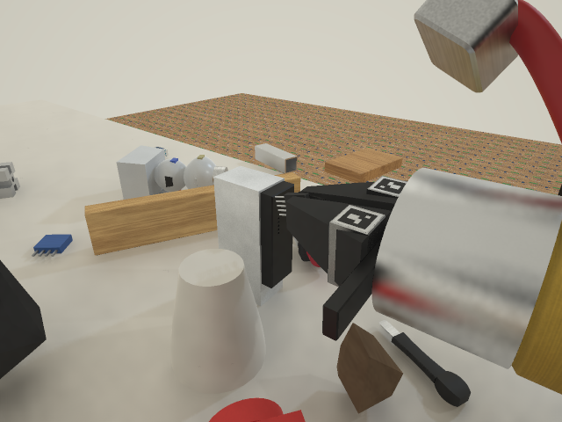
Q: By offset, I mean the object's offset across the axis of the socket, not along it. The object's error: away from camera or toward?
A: Toward the camera.

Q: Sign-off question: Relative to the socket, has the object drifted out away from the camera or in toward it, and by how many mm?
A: In toward the camera, 23.2 mm

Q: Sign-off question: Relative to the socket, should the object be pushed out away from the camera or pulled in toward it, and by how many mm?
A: Out away from the camera, 23.2 mm

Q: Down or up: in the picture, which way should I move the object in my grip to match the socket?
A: down

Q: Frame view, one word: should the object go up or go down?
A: down

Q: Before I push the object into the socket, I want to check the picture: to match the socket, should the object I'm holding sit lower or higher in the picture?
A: lower

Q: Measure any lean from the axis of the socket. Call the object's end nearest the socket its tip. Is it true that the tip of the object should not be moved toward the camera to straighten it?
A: No

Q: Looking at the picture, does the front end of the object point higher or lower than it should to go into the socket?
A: lower
